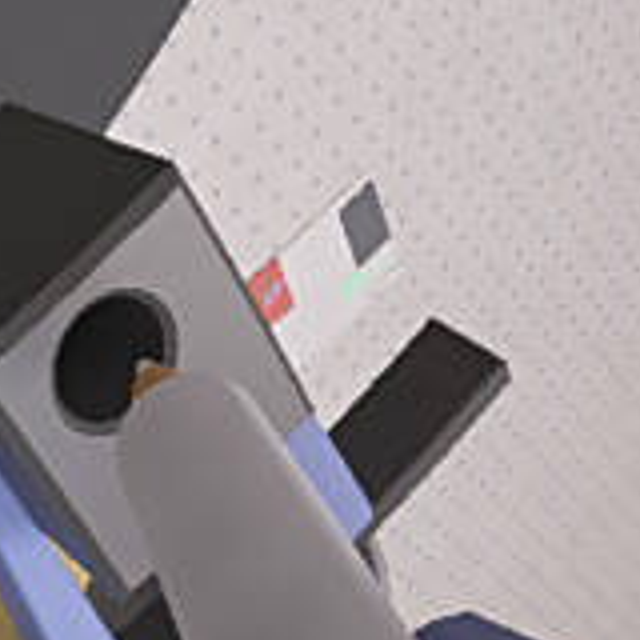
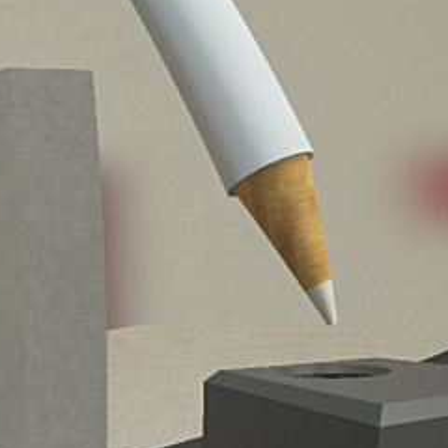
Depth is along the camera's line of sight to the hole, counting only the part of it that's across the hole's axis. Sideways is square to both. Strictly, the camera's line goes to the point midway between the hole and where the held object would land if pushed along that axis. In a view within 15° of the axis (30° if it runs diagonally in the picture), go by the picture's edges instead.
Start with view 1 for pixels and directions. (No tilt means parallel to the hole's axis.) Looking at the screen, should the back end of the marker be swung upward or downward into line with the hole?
upward
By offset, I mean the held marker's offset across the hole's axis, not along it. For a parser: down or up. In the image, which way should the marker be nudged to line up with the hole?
down
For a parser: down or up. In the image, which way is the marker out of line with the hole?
up
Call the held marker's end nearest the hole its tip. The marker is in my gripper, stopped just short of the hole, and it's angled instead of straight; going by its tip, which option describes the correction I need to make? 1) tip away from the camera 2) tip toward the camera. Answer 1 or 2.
2
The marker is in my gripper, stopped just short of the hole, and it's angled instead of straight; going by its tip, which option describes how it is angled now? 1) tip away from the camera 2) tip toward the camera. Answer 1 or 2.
1
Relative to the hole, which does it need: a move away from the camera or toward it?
away
